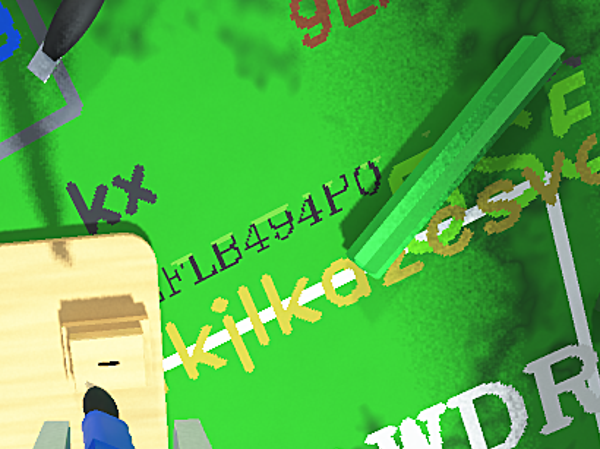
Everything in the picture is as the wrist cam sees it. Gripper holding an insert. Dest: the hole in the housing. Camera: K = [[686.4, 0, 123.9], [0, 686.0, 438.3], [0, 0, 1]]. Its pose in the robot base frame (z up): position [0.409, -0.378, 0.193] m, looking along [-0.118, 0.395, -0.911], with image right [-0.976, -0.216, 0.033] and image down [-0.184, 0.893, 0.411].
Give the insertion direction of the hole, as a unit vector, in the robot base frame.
[0.00, 0.00, -1.00]
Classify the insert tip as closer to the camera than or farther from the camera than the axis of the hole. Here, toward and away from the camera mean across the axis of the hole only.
Closer
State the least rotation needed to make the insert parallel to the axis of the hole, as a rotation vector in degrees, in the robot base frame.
[-4, 3, 0]
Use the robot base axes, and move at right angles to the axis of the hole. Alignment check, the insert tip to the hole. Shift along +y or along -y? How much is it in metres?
+y, 0.0003 m
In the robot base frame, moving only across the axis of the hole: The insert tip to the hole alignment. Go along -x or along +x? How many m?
-x, 0.0036 m
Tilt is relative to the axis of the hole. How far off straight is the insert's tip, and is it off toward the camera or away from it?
3°, away from the camera
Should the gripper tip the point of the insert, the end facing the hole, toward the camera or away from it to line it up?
Toward the camera
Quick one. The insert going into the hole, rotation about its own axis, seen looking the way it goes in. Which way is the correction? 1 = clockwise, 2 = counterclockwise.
2
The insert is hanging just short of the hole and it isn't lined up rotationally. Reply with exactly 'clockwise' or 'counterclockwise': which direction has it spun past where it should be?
clockwise
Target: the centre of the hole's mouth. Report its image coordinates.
(108, 363)
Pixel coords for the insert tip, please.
(95, 386)
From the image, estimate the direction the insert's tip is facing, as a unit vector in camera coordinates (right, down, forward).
[-0.11, -0.36, 0.93]
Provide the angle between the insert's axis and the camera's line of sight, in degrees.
17°
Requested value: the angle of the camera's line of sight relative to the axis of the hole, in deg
18°
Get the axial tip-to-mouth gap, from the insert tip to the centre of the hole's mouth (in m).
0.0207 m
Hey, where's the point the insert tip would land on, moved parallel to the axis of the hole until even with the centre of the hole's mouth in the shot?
(95, 360)
